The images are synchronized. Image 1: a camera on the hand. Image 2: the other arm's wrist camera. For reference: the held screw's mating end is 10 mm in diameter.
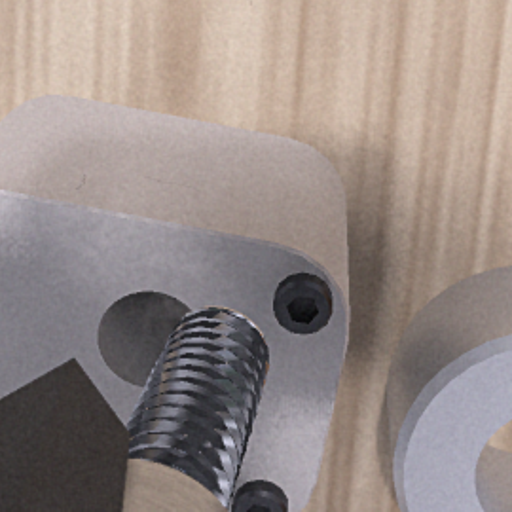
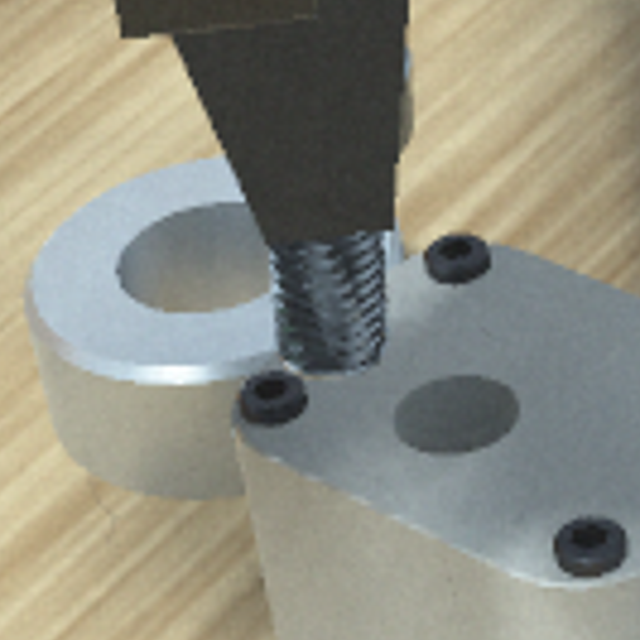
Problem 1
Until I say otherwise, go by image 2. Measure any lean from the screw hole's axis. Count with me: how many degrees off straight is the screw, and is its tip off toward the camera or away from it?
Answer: 4 degrees, away from the camera.
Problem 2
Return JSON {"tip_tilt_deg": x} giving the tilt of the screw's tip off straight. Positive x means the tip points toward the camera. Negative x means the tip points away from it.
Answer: {"tip_tilt_deg": -4}
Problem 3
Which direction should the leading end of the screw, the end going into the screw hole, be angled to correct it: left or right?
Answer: right
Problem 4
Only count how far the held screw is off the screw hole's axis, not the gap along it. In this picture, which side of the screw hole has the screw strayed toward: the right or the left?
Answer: It has strayed toward the left.
